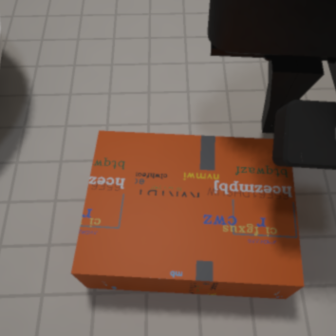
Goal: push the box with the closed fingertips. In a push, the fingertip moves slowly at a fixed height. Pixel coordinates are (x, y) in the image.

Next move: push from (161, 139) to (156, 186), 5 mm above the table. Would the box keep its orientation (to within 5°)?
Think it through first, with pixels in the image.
In the image, it goes mostly down.
The center of mass is at (189, 212). Projected to the push's height, it's at (189, 220).
The push's line passes left of the center of mass.
Pushing down, left of the center of mass, turns it counterclockwise.
Answer: No
